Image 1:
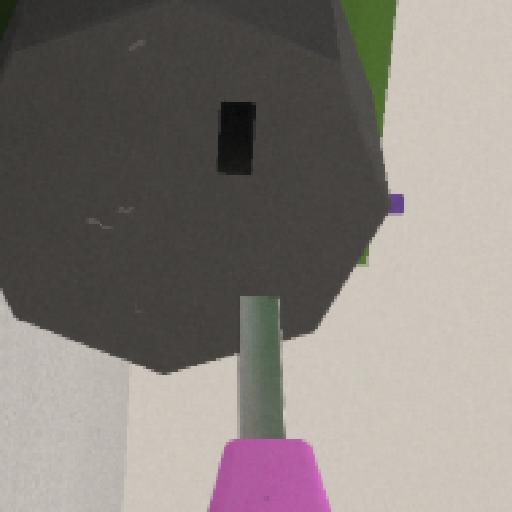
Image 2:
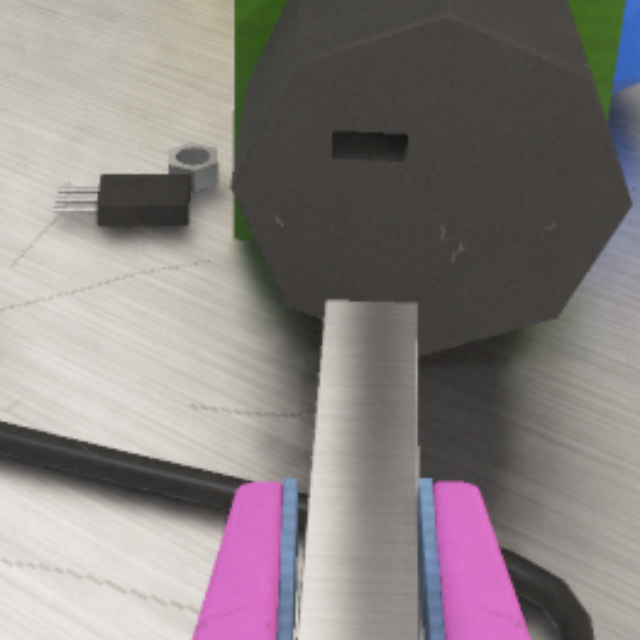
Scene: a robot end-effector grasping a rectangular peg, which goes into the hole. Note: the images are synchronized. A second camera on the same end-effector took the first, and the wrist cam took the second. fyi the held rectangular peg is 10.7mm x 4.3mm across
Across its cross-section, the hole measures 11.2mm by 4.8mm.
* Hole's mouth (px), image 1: [236, 139]
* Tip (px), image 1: [258, 338]
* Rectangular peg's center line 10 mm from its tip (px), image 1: [259, 395]
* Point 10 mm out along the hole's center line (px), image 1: [236, 176]
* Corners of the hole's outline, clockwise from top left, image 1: [220, 101], [256, 103], [251, 175], [216, 174]
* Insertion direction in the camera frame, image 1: [0.00, -0.45, 0.89]
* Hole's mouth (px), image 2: [369, 146]
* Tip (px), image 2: [370, 316]
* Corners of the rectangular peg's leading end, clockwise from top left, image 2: [325, 300], [416, 302], [415, 332], [325, 330]
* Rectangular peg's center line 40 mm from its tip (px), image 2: [360, 580]
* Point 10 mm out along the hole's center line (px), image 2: [369, 181]
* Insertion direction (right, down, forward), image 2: [0.02, -0.46, 0.89]
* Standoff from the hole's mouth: 45 mm
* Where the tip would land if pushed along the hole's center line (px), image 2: [369, 131]
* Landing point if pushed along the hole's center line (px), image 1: [254, 138]
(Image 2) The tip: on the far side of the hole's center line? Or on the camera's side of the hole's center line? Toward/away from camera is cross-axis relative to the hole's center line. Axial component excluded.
Camera's side
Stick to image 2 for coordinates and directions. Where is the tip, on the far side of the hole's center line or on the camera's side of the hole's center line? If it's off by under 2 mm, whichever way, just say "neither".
Camera's side
